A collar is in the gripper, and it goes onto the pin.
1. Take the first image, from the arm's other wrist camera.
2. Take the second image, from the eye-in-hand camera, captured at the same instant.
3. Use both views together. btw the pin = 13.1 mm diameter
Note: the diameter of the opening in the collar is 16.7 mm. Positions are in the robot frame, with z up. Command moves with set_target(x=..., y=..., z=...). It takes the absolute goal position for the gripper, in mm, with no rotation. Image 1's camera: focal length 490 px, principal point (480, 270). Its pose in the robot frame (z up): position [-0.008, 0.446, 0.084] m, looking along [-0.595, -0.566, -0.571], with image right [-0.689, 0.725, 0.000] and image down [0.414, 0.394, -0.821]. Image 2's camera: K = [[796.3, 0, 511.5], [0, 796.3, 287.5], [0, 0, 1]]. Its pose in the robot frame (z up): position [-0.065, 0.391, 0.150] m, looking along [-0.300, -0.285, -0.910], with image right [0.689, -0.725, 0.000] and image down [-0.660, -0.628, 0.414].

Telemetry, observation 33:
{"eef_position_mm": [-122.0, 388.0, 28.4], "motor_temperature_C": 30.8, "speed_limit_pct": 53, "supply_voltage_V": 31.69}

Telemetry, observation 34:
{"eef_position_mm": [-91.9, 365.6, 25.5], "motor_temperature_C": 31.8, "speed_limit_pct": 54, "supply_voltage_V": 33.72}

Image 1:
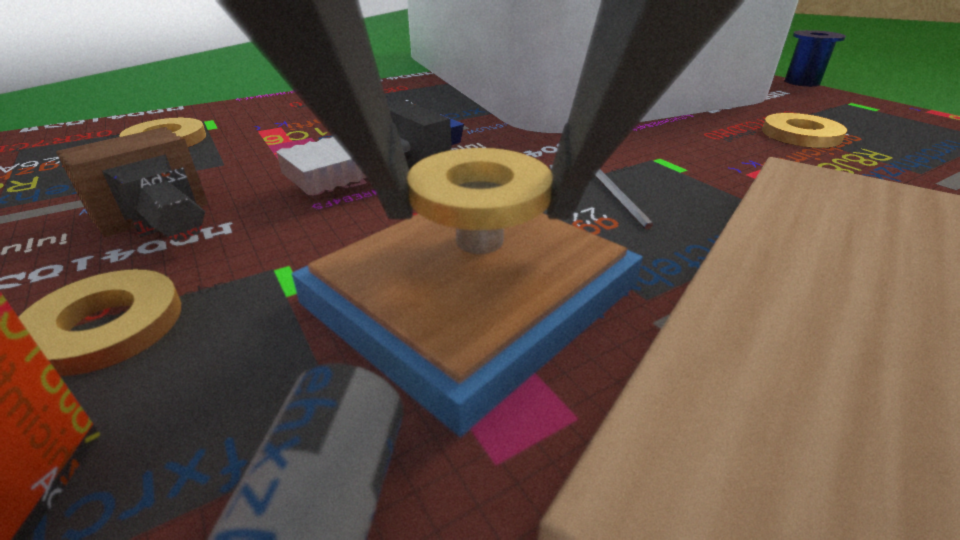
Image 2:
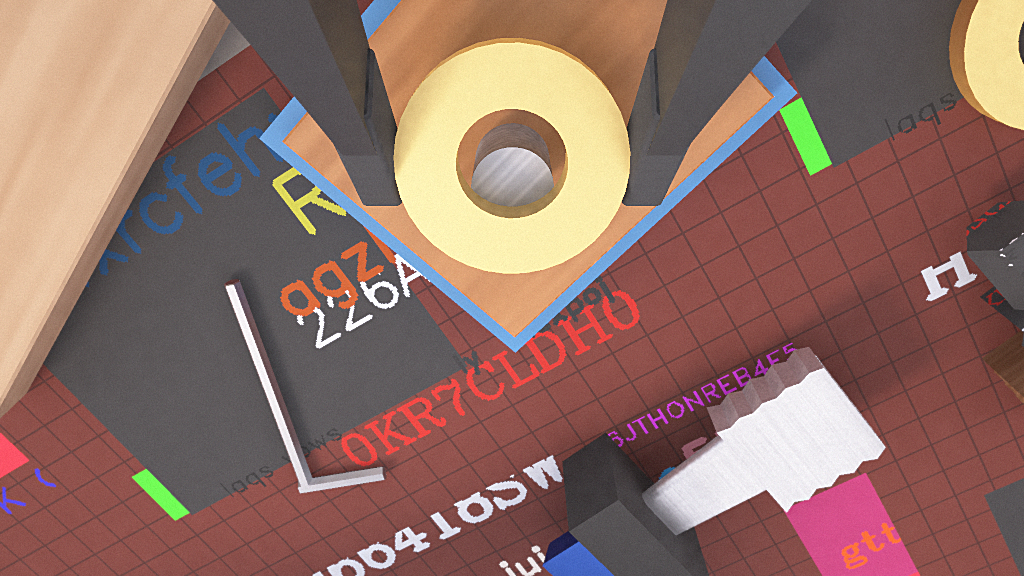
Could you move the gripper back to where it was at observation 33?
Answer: set_target(x=-122.0, y=388.0, z=28.4)

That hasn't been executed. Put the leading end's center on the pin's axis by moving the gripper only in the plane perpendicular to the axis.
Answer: set_target(x=-95.7, y=361.9, z=25.5)

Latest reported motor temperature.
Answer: 31.8 C
